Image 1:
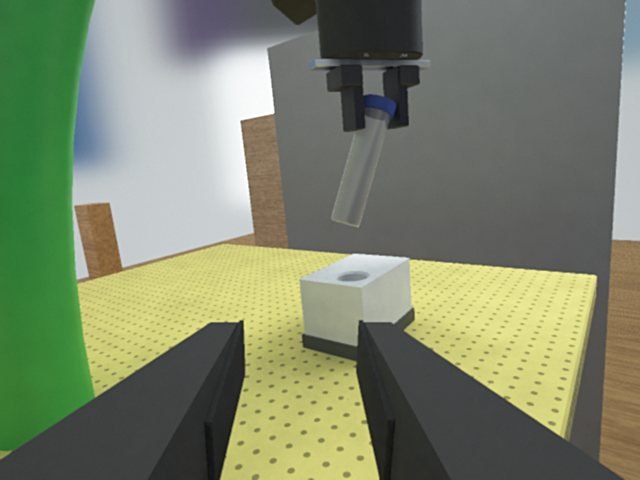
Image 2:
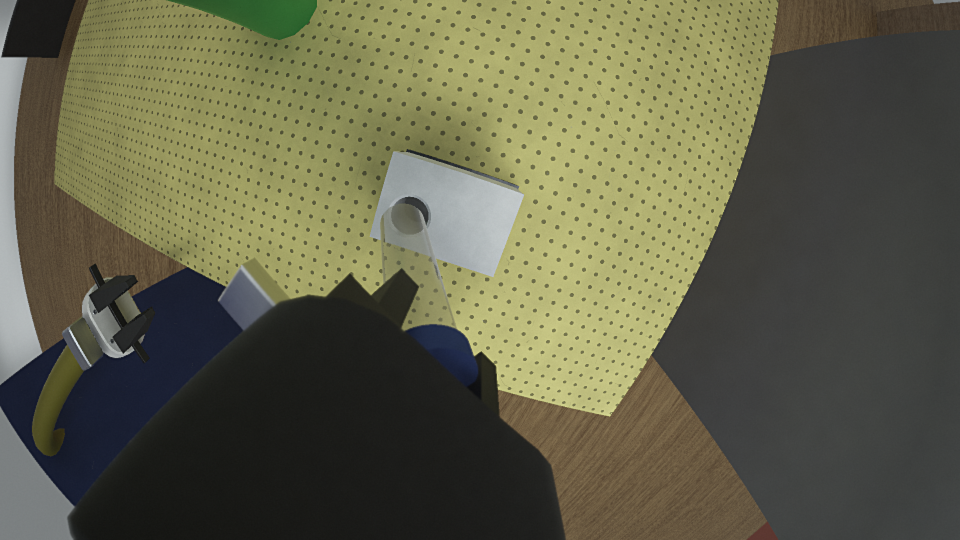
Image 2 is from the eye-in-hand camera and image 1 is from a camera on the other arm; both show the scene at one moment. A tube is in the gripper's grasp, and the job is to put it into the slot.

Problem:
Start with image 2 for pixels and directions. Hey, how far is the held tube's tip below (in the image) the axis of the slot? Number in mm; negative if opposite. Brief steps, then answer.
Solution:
Tip at [402, 223], slot at [409, 216]
Gap along the axis ≈ 45.6 mm
Pushed straight in, it lands at [416, 210]
Its miss has a component of 5.5 px up in the image
Scale that way ≈ 1.42 px/mm
Offset = 5.5 / 1.42 = 3.9 mm
So: -3.9

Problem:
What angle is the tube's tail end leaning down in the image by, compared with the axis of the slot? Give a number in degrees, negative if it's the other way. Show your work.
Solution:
Tip at [402, 223]
50 mm back along its center line: [411, 274]
If it were straight, that would be at [377, 245]
The difference has a component of 32.1 px down in the image
At about 2.22 px/mm, that's 32.1 / 2.22 = 14.5 mm
Its tail end leans asin(14.5 / 50) = 17° that way, so its tip points up in the image
So: 17

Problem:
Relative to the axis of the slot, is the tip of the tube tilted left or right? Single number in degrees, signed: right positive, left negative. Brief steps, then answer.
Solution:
Tip at [402, 223]
50 mm back along its center line: [411, 274]
If it were straight, that would be at [377, 245]
The difference has a component of 29.1 px right
At about 2.22 px/mm, that's 29.1 / 2.22 = 13.1 mm
Its tail end leans asin(13.1 / 50) = 15° that way, so its tip points left
So: -15
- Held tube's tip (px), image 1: [344, 223]
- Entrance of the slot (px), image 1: [351, 276]
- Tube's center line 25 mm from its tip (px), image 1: [352, 195]
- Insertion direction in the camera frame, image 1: [0.09, 0.98, 0.19]
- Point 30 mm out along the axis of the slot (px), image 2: [399, 224]
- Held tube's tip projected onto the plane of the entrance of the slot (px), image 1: [348, 274]
